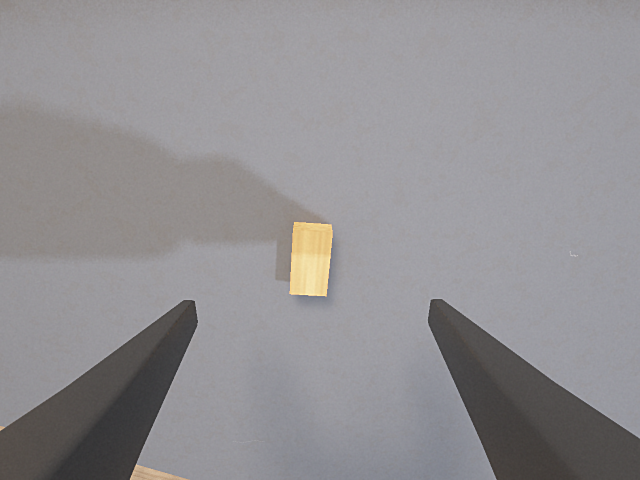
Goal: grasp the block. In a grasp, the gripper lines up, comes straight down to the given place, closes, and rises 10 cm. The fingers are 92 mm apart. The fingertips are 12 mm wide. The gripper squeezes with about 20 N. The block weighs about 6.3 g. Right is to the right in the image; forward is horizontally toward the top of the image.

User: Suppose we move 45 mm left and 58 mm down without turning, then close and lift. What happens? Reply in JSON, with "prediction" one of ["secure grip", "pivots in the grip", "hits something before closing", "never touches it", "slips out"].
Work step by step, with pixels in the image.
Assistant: Open fingertips: [148, 252] and [315, 251]
Their height above the table: 5 mm
Way in: a finger hits the block at [320, 266].
Answer: {"prediction": "hits something before closing"}
